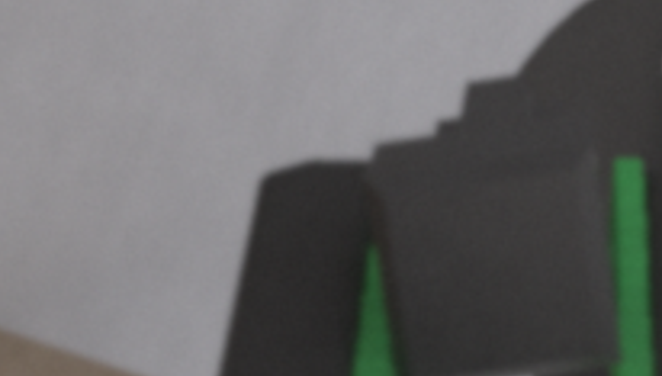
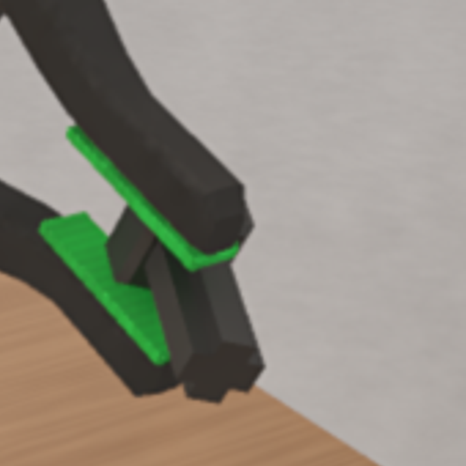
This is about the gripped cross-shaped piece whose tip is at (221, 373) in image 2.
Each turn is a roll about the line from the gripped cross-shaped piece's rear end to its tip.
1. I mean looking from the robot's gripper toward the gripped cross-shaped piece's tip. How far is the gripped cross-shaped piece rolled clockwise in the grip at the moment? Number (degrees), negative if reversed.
-10.6
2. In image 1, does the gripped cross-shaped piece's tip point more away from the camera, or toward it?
Away
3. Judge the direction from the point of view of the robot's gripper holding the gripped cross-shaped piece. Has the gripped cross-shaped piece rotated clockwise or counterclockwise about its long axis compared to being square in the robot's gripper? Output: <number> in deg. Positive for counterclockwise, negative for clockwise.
10.6
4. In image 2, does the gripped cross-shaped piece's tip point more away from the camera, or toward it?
Toward
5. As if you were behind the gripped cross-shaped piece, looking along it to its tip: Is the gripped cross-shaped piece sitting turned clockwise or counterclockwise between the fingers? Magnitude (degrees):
Counterclockwise, 10.6°
